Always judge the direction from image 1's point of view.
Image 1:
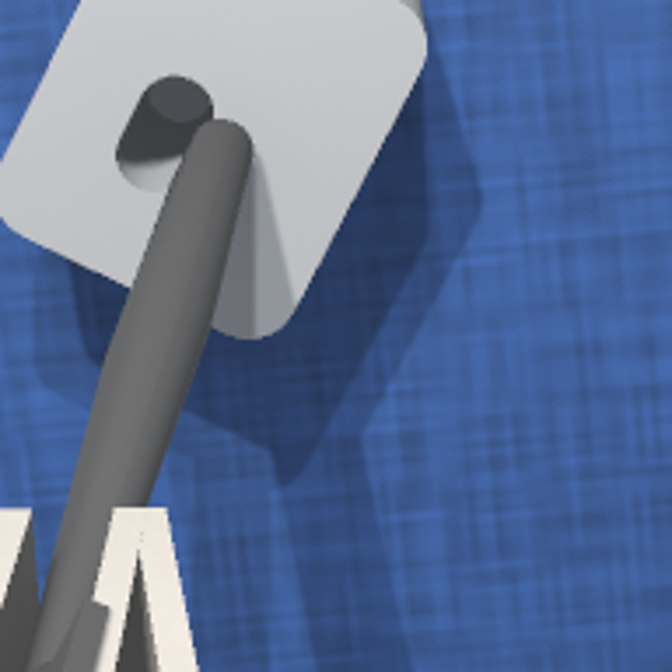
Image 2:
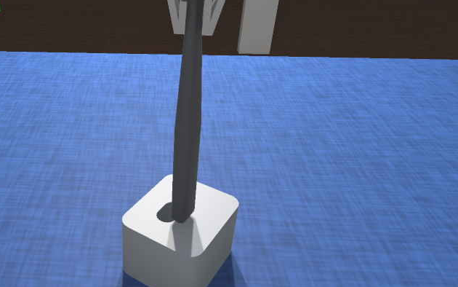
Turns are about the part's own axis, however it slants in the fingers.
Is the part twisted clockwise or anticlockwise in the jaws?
clockwise

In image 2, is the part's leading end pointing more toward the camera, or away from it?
away
